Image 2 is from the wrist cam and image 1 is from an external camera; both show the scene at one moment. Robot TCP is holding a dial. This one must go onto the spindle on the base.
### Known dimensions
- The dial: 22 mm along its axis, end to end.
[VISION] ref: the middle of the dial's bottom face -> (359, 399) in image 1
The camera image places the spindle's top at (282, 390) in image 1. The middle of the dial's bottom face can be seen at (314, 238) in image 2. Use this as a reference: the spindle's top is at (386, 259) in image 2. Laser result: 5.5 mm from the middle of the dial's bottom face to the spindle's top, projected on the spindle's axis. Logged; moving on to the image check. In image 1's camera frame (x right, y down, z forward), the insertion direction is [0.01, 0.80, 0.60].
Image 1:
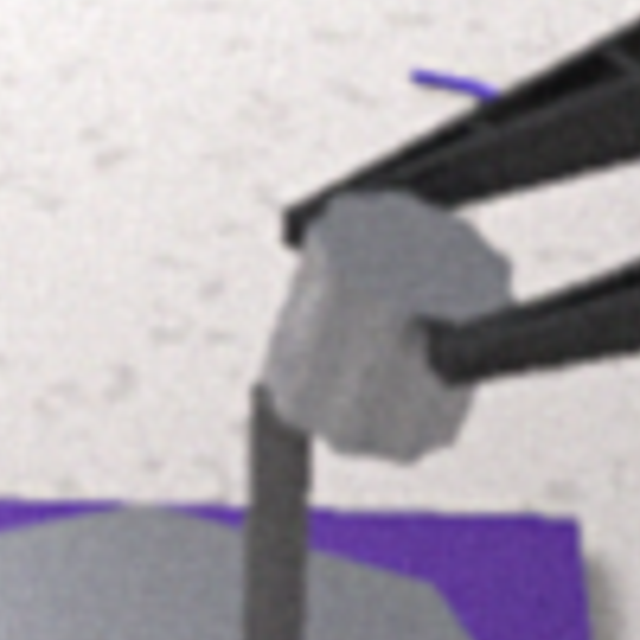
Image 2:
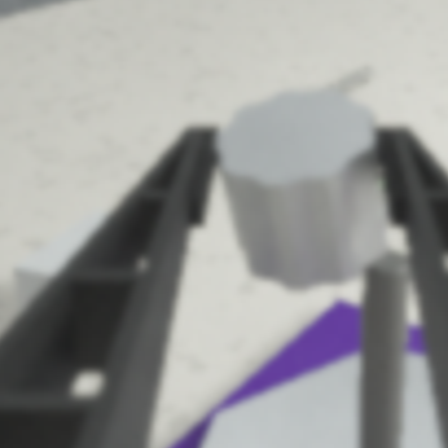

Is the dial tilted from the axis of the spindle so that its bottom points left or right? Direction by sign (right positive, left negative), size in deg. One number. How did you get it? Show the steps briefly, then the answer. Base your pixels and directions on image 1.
Bottom at (359, 399)
20 mm back along its center line: (410, 268)
If it were straight, that would be at (367, 262)
The difference has a component of 44.0 px right
At about 8.49 px/mm, that's 44.0 / 8.49 = 5.2 mm
Its back end leans asin(5.2 / 20) = 15° that way, so its bottom points left
=> -15
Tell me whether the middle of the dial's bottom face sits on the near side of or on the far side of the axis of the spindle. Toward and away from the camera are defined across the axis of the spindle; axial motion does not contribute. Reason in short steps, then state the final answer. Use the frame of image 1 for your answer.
Image 1: bottom at (359, 399), spindle at (282, 390)
Image 2: bottom at (314, 238), spindle at (386, 259)
Let g be the gap along the axis, d the offset away from image 1's camera, and s the offset to the right in image 1
s ≈ 9.4 mm
In image 1 it looks -0.7 mm out along the axis: 0.81 g + 0.58 d - 0.01 s = -0.7
In image 2 it looks -12.3 mm across the axis (right is positive): 0.87 d - 0.49 s = -12.3
Solving: g = 5.6 mm, d = -8.8 mm
=> near side
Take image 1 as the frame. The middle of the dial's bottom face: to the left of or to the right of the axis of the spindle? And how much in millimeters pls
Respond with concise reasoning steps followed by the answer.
Bottom at (359, 399), spindle at (282, 390)
Gap along the axis ≈ 5.5 mm
Pushed straight on, it lands at (357, 435)
Its miss has a component of 76.4 px right
Scale that way ≈ 8.09 px/mm
Offset = 76.4 / 8.09 = 9.4 mm
=> 9.4 mm right
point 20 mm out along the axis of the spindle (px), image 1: (288, 256)
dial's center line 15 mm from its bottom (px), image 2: (300, 168)
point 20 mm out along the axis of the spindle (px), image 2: (390, 153)
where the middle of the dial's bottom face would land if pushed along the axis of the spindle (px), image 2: (313, 267)
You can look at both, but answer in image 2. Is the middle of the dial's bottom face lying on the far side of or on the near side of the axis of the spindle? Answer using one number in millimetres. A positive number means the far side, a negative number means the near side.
-3.4
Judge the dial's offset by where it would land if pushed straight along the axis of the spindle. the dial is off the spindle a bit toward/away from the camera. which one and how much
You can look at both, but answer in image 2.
toward, 3.4 mm
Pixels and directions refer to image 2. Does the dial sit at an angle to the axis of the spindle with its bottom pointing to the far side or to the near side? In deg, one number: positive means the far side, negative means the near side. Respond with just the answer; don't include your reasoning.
13
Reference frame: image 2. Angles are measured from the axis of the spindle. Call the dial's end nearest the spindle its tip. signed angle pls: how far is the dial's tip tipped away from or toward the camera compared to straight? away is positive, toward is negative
+13°
